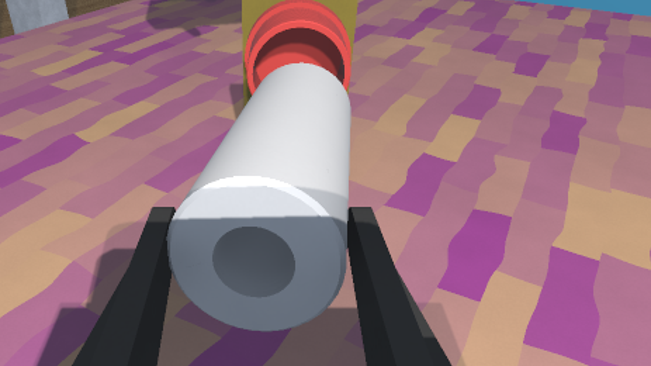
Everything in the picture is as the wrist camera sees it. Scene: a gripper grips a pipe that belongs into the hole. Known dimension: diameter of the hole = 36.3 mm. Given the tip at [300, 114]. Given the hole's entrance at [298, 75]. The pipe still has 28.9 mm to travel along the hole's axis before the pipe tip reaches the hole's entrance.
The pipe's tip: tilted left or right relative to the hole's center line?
right
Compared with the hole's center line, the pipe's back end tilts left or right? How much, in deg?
6° left
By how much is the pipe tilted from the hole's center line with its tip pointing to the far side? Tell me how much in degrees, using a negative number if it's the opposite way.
8
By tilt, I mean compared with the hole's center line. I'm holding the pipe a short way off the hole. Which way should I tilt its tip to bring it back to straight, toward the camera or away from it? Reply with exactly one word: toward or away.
toward
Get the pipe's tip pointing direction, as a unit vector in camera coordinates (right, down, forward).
[0.16, -0.49, 0.86]
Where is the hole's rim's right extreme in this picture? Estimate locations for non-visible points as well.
[344, 71]
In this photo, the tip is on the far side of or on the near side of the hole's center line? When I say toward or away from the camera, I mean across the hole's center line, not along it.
far side
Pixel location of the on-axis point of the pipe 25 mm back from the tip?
[292, 137]
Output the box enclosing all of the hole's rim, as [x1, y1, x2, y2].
[253, 27, 344, 117]
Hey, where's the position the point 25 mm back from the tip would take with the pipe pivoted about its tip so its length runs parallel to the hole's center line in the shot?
[302, 147]
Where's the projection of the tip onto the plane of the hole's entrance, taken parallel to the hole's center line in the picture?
[298, 84]
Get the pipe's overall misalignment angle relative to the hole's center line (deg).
10
